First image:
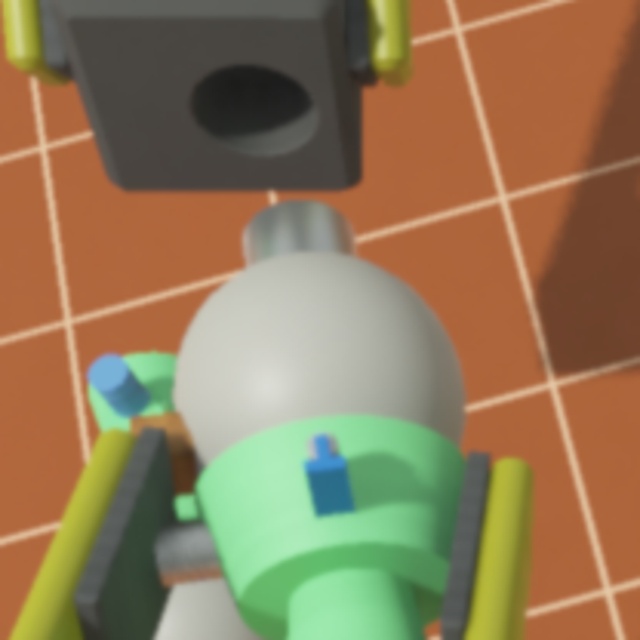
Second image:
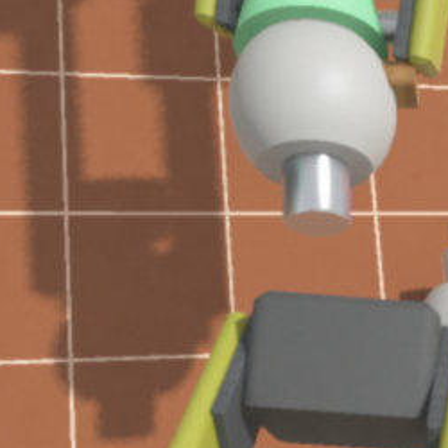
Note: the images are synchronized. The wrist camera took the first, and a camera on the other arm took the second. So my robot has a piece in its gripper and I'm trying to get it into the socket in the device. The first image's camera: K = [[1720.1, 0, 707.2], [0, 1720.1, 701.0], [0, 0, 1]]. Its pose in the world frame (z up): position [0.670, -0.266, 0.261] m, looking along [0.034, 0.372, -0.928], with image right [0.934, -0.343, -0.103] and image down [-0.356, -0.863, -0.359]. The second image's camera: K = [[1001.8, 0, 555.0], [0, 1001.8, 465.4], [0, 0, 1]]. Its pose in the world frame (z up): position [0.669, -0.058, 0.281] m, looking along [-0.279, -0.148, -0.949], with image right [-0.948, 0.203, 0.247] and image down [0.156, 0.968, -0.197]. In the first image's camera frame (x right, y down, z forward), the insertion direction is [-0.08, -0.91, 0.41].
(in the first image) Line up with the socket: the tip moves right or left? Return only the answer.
Left
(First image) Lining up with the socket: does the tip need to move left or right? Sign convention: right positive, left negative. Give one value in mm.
-5.1
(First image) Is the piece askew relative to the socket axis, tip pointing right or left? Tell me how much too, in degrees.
Left, 7°
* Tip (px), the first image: [298, 235]
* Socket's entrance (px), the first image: [254, 111]
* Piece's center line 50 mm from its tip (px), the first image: [355, 632]
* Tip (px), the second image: [316, 224]
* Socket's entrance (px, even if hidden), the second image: [336, 320]
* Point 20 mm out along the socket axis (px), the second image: [347, 214]
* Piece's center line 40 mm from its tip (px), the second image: [311, 22]
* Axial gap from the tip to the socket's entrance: 17.8 mm
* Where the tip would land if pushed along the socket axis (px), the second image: [306, 318]
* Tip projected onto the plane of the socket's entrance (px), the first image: [300, 111]
